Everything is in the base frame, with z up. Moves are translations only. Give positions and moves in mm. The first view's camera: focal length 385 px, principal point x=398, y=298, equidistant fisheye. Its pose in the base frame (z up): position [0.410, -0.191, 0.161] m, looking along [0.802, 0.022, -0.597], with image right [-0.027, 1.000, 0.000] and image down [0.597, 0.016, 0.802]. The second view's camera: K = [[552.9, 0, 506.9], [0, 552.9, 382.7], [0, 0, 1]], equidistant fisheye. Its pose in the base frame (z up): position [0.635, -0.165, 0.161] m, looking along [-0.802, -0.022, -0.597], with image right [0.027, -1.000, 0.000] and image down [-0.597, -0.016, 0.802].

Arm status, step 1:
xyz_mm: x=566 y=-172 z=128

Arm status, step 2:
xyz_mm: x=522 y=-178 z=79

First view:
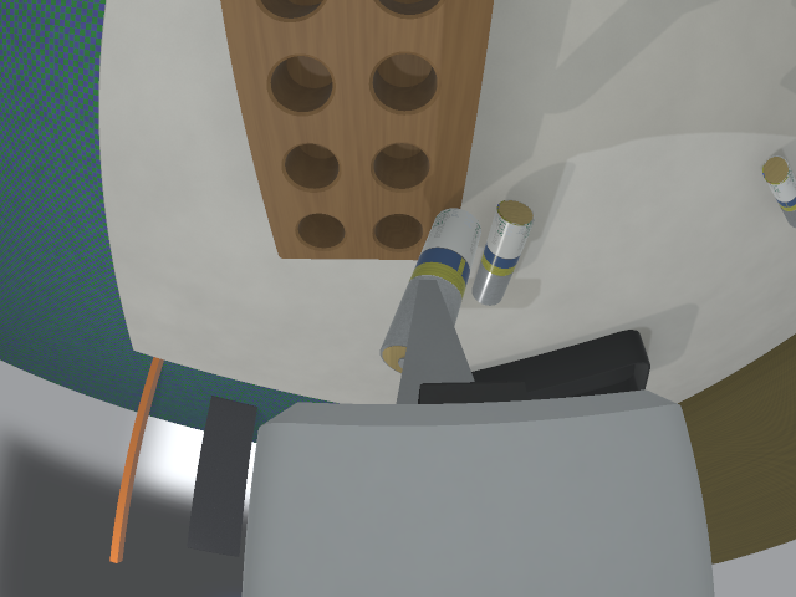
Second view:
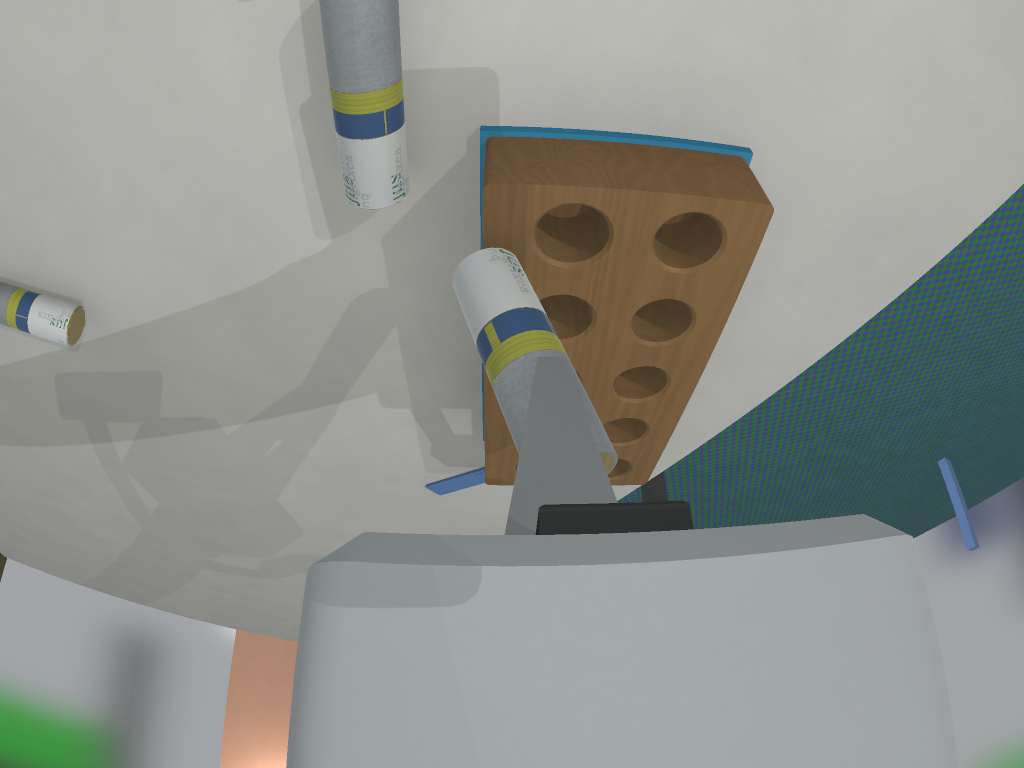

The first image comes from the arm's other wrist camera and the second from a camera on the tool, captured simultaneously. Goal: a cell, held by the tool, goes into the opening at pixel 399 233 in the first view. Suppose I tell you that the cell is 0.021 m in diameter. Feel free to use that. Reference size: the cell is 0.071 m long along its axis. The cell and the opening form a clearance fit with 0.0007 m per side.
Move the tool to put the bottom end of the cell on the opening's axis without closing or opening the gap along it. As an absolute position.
x=533 y=-203 z=79
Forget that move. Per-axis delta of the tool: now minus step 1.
x=-44 y=-6 z=-49
